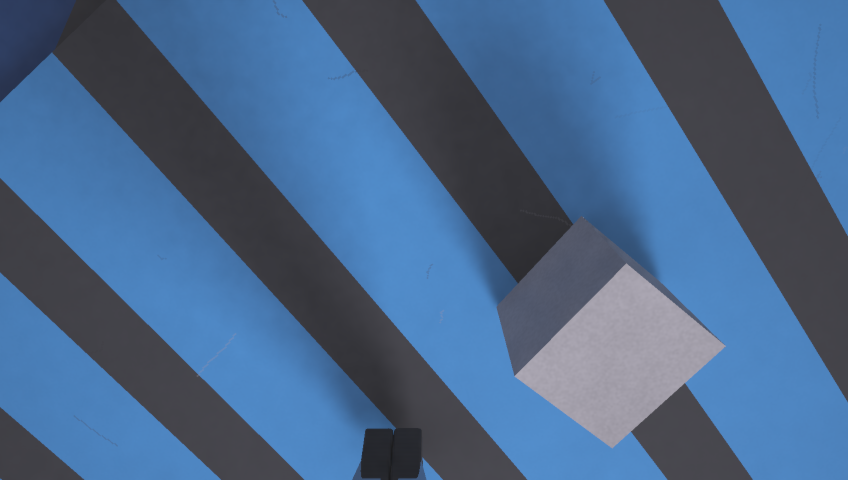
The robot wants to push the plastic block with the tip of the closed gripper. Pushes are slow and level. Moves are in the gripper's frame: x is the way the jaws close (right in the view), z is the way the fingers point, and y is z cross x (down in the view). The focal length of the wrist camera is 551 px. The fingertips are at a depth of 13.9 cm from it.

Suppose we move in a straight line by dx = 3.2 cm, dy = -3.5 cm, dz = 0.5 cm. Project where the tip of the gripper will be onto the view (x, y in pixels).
(528, 323)

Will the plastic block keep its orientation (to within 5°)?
No
